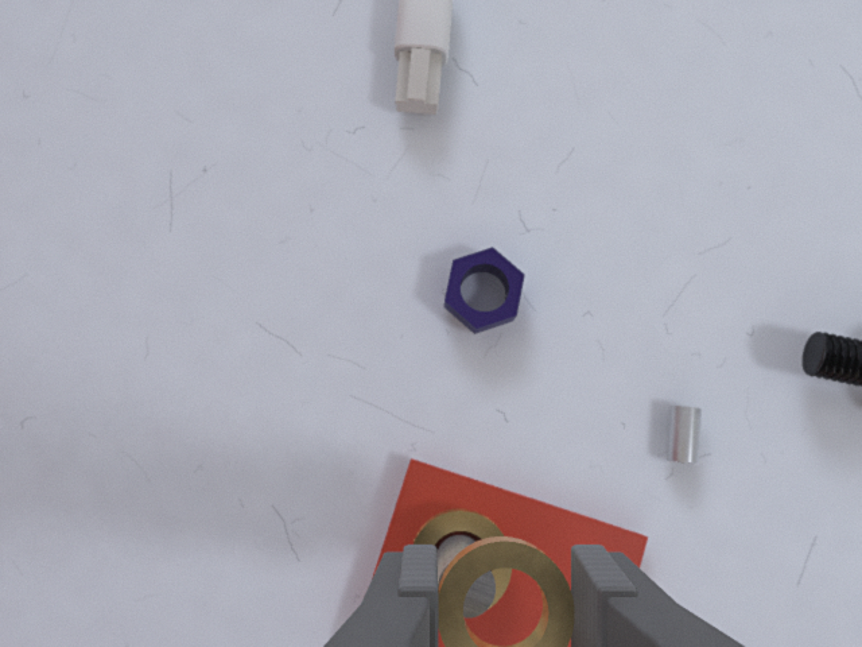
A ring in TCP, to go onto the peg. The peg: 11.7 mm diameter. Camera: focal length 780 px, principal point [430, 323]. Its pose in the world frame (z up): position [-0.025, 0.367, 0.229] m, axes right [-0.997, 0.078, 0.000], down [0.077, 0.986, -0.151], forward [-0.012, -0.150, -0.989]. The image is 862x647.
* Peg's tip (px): [466, 587]
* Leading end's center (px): [502, 603]
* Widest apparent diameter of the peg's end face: 60 px
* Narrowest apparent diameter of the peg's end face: 57 px
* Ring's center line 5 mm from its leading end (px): [504, 609]
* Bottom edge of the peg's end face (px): [467, 618]
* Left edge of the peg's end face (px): [437, 587]
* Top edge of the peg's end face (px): [466, 557]
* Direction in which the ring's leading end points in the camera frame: [0.00, 0.15, 0.99]
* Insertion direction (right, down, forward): [0.00, 0.15, 0.99]
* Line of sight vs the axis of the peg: 10°
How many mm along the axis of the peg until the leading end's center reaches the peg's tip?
Hard to tell when looking along the axis: probably 3 to 21 mm. A side view would settle it.
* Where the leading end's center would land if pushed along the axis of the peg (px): [497, 594]
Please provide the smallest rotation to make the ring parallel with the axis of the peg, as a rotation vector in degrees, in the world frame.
[0, 0, 0]
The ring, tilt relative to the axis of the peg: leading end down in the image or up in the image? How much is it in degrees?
0°
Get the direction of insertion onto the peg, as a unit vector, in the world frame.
[0.00, 0.00, -1.00]
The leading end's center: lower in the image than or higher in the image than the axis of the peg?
Lower
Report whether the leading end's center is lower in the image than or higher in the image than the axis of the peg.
Lower
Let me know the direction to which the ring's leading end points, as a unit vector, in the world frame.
[0.00, 0.00, -1.00]
